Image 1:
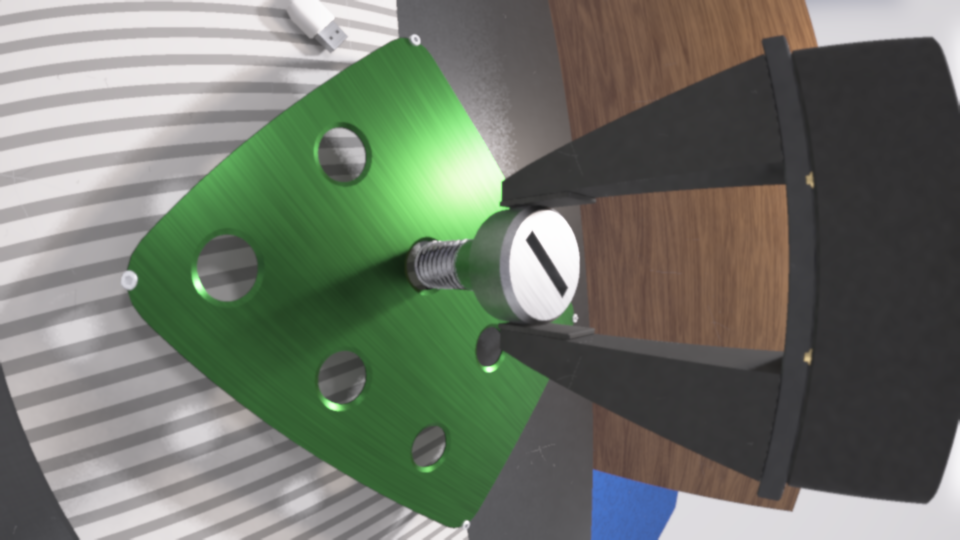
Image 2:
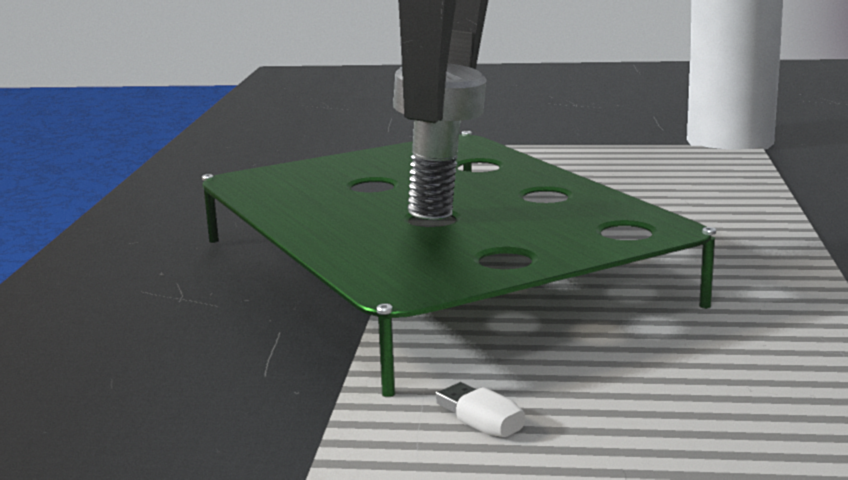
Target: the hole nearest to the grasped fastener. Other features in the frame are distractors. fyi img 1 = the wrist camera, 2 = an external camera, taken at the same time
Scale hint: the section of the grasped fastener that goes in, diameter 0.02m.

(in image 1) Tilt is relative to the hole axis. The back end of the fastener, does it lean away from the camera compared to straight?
No
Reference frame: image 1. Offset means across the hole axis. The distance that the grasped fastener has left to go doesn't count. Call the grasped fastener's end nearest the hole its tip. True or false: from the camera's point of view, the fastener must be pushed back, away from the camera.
False
